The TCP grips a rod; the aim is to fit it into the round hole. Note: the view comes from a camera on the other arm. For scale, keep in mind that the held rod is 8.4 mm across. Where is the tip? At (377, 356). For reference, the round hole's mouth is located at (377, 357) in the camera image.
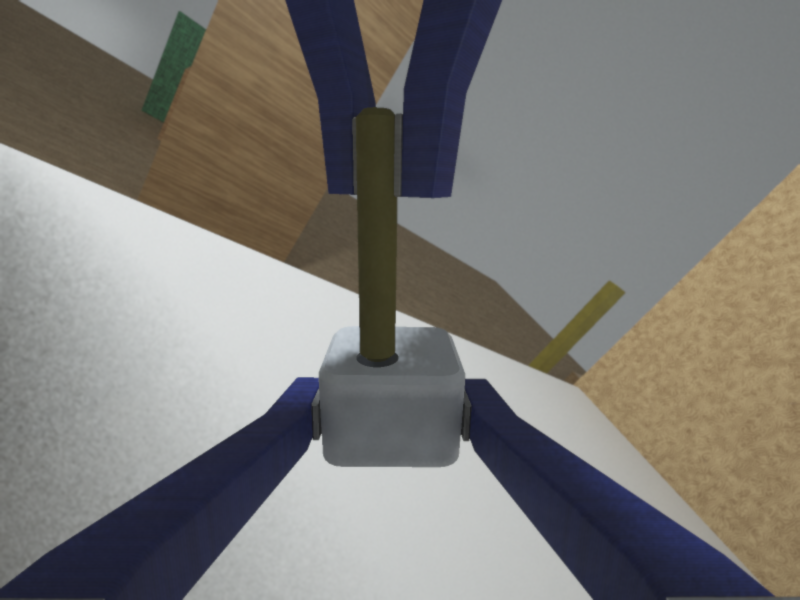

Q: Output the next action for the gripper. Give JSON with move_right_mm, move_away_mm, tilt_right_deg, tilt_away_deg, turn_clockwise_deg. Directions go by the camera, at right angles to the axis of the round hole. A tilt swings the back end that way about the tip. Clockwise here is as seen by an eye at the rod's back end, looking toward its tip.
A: {"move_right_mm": 0.0, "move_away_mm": 0.0, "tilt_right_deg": 0, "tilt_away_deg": 0, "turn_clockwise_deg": 0}
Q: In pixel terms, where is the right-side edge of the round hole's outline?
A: (398, 357)
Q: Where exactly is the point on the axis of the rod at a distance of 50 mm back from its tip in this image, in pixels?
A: (377, 126)
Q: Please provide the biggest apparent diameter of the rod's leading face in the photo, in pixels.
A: 23 px
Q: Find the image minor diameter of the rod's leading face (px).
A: 10 px
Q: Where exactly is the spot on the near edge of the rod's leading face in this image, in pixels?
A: (377, 362)
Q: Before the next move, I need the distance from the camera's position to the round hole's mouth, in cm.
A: 9.0 cm
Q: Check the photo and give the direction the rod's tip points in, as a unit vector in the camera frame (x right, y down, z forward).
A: [-0.02, 0.95, 0.31]
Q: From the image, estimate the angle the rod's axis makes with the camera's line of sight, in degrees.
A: 63.5°
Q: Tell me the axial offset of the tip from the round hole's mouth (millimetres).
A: 0 mm
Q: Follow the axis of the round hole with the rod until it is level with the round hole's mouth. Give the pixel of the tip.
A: (377, 357)
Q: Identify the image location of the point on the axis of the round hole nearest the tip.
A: (377, 356)
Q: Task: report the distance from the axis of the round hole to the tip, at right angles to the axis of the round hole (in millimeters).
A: 0 mm
